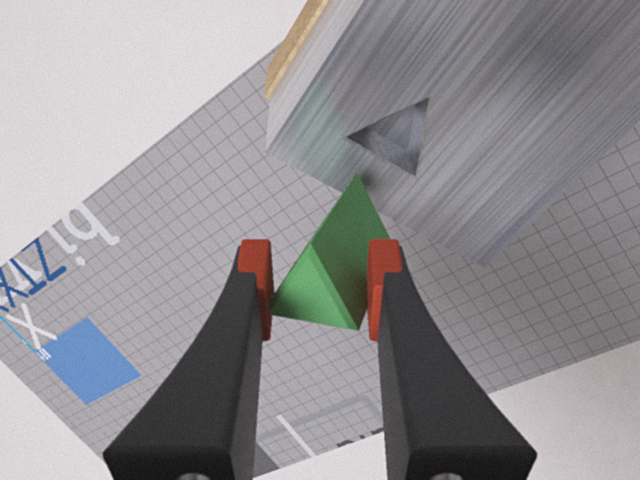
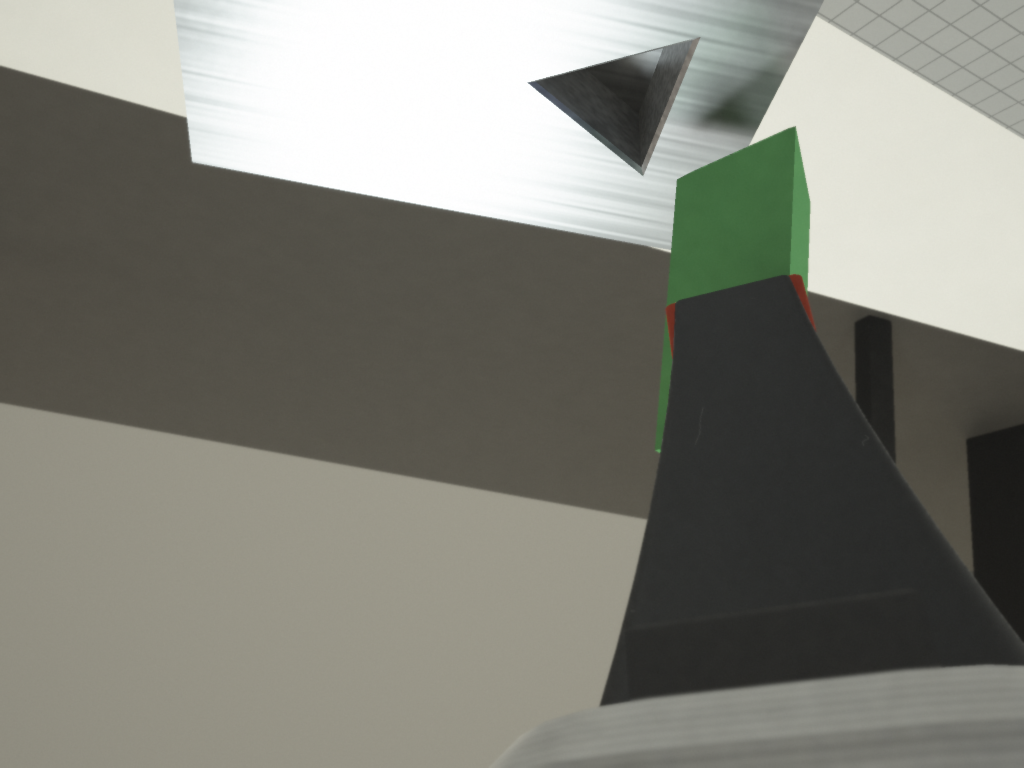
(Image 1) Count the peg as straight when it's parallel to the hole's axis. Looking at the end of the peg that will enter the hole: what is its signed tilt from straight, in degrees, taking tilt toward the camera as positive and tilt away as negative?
-15.3°

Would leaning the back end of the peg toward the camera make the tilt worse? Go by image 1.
Yes

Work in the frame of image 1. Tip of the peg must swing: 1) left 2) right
1

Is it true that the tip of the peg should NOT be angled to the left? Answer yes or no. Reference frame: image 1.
no

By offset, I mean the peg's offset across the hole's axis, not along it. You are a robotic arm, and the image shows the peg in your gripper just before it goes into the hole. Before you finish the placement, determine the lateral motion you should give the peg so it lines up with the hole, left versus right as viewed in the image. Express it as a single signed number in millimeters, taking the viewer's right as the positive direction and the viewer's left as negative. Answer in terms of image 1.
+15 mm

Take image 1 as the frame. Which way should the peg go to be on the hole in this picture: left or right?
right

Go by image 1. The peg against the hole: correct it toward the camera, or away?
toward the camera

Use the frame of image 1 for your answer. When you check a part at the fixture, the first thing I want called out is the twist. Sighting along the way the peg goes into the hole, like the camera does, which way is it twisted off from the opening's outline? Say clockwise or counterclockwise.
counterclockwise

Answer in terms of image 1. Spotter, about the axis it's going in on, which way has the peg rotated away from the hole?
Counterclockwise
